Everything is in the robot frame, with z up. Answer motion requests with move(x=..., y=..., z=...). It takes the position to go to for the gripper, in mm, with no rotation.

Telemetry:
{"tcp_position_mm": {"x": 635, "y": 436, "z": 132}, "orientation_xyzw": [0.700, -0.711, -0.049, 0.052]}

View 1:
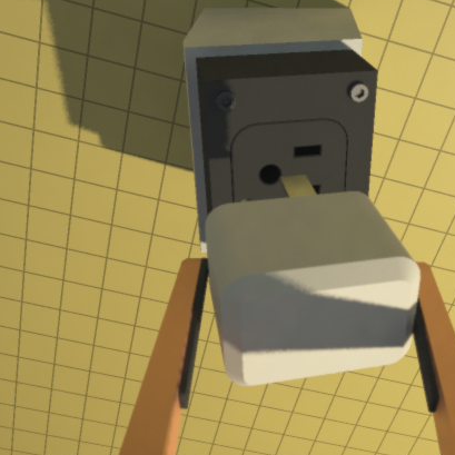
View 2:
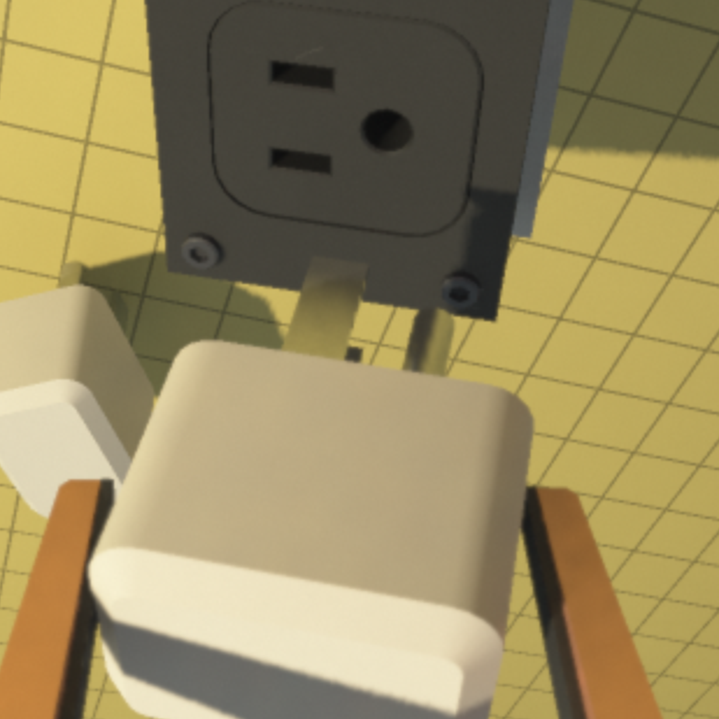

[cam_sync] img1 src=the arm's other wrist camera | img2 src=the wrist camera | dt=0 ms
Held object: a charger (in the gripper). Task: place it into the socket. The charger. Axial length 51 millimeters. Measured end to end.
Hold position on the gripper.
move(x=635, y=436, z=132)
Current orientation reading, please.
[0.700, -0.711, -0.049, 0.052]
